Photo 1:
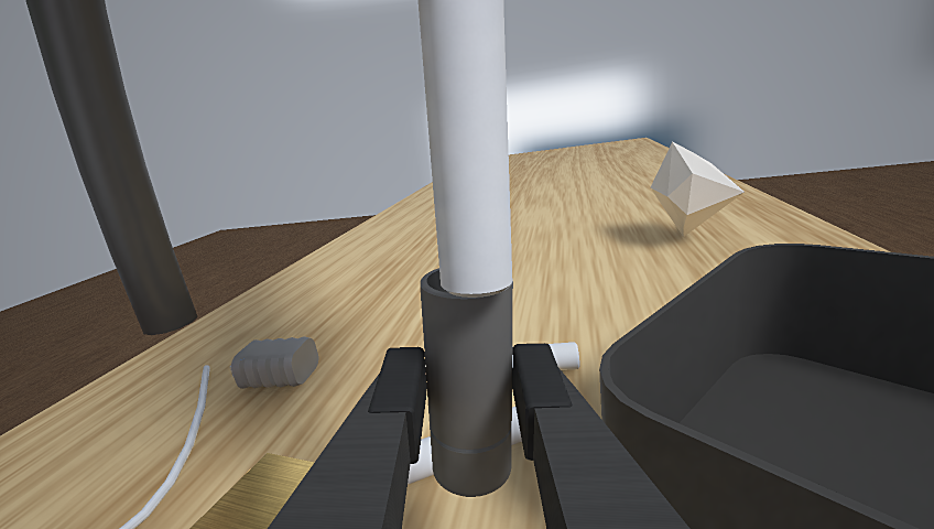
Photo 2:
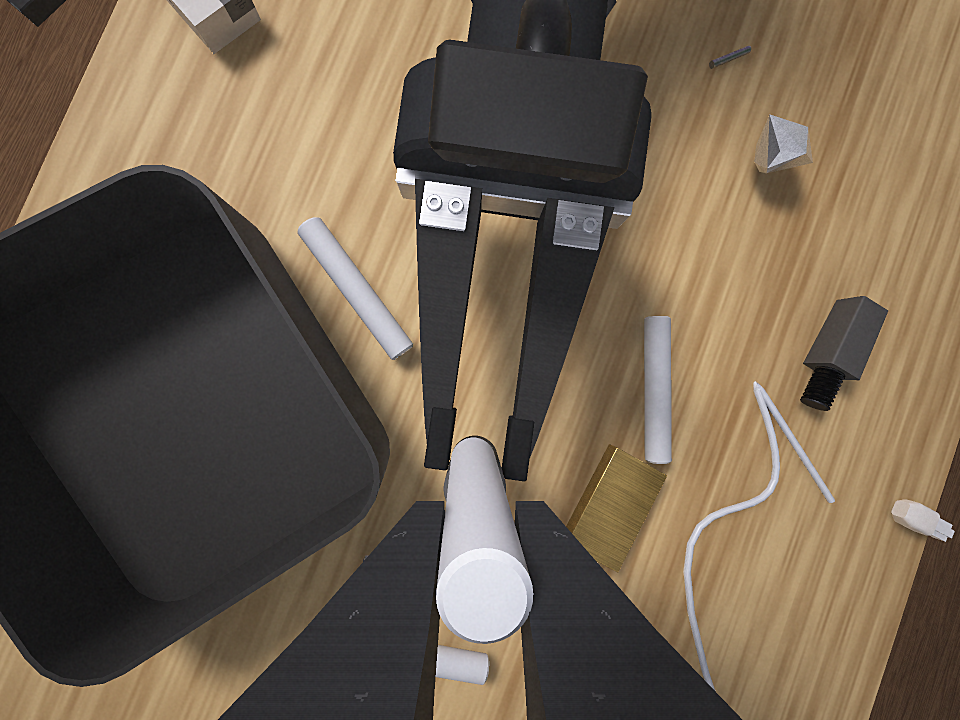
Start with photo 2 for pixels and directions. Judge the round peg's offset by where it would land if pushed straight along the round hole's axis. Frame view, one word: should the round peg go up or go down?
down
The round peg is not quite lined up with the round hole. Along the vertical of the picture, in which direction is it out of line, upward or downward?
Upward
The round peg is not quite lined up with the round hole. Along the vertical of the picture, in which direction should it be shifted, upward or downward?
Downward
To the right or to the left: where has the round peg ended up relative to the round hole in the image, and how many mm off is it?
To the left, 0.6 mm
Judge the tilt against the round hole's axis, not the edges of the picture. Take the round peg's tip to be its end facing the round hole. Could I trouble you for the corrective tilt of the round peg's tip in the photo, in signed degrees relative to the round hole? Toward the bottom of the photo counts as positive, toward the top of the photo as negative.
+3°
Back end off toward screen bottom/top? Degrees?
Toward screen bottom, 3°
